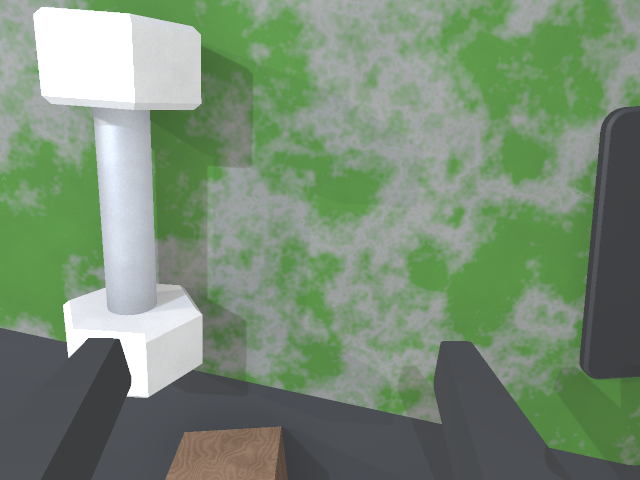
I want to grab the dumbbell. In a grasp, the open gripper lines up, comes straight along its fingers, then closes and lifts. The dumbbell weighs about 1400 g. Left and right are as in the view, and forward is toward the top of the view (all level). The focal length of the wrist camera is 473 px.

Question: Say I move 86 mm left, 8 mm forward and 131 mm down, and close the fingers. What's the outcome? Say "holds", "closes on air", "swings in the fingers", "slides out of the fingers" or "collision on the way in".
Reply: holds

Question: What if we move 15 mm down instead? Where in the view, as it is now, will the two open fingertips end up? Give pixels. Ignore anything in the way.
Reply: (148, 328) and (424, 330)
